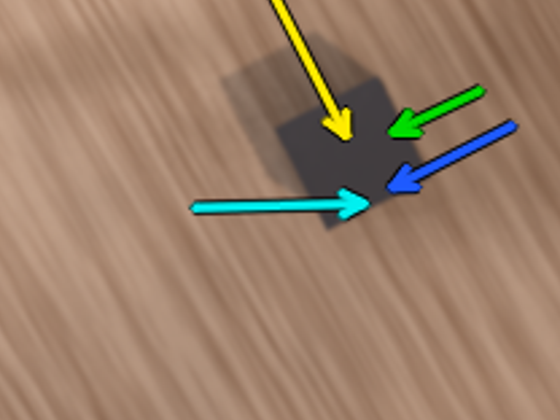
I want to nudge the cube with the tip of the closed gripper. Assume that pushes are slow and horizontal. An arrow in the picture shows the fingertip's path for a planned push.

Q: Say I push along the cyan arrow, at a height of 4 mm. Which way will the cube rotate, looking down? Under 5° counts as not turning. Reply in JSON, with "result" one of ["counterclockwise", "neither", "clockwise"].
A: {"result": "counterclockwise"}
